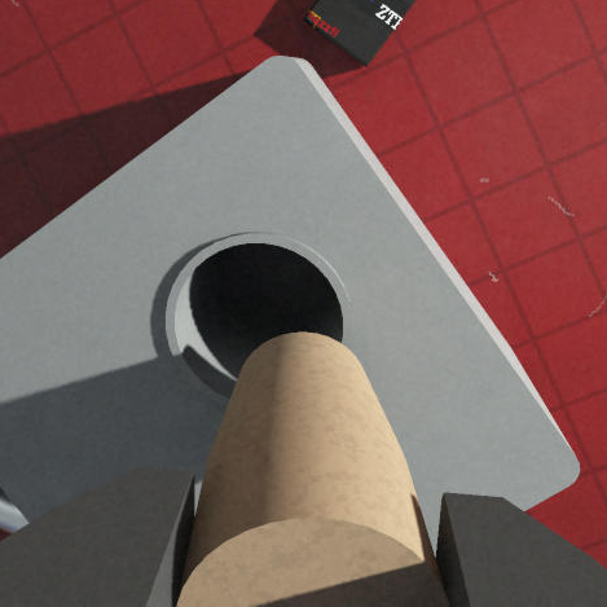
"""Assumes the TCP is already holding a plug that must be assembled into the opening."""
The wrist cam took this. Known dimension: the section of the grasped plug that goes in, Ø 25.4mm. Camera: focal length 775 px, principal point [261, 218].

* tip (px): [302, 390]
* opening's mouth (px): [258, 325]
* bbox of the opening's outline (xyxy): [174, 243, 343, 404]
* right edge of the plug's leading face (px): [365, 401]
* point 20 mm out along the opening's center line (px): [241, 377]
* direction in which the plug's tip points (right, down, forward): [0.03, -0.32, 0.95]
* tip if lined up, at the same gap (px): [255, 332]
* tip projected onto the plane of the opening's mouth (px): [303, 381]
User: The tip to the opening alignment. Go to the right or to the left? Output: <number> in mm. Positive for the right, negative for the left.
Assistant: -8.5
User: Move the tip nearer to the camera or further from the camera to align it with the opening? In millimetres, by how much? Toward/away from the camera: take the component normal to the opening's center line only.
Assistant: nearer, 7.4 mm
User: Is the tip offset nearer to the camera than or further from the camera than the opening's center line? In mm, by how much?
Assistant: further, 7.4 mm
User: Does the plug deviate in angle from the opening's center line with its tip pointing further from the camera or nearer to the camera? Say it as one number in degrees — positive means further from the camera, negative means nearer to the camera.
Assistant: -7
